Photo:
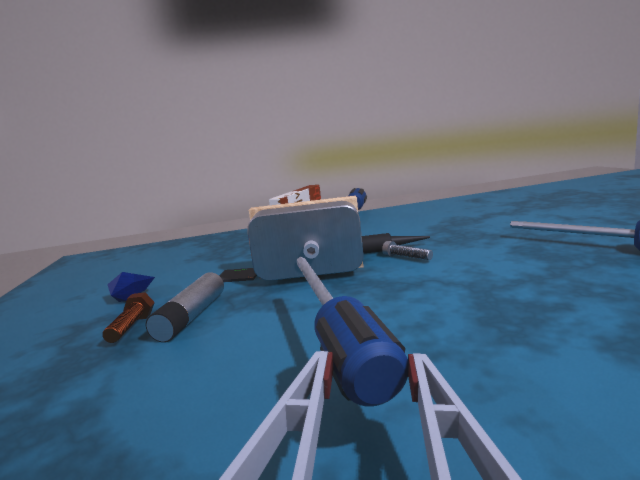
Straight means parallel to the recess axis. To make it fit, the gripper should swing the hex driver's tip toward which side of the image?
Right
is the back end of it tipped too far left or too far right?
right
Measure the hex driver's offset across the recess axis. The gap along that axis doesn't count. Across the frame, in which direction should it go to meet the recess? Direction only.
right
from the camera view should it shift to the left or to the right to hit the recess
to the right
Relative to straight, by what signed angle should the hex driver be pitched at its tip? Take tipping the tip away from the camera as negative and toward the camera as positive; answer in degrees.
+2°
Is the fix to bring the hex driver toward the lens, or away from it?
Away from the lens, 2.8 mm.
